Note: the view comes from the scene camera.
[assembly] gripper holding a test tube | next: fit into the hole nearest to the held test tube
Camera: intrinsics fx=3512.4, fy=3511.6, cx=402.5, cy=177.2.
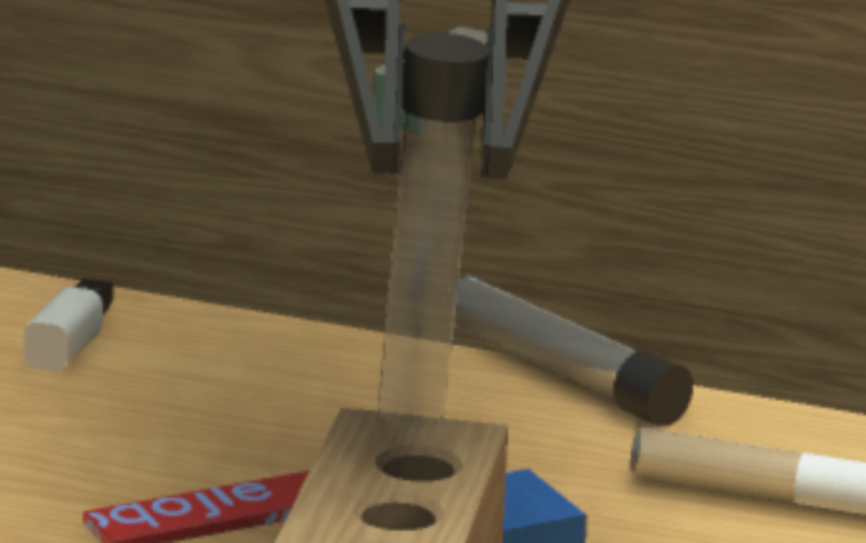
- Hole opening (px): [418, 463]
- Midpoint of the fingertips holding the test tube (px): [441, 160]
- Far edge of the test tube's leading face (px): [411, 401]
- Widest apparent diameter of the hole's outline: 73 px
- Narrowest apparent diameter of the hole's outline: 30 px
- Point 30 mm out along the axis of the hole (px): [425, 314]
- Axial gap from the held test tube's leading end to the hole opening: 11 mm
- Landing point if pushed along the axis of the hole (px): [408, 467]
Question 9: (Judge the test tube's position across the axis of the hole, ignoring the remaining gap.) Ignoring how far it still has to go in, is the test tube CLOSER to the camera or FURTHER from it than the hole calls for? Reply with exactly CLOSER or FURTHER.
CLOSER
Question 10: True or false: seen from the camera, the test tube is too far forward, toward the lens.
True
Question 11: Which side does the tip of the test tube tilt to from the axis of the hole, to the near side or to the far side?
Far side
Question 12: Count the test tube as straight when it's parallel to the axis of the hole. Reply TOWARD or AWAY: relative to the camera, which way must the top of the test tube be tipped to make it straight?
AWAY
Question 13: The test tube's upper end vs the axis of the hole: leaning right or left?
Right
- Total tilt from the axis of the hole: 4°
